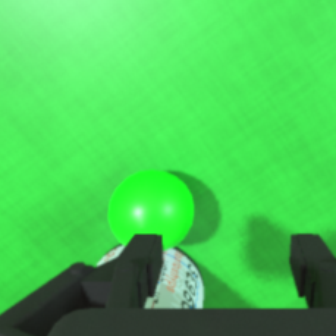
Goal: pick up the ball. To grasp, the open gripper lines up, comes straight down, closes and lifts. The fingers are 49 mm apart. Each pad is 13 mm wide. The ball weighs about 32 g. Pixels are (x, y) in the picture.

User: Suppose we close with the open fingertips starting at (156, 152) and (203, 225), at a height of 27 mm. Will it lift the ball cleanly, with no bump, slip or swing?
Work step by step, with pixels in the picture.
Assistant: Way in: clear.
The fingers overlap it by 14 mm from their tips.
They meet a corner or a slope.
That's too steep for friction to hold.
Answer: No
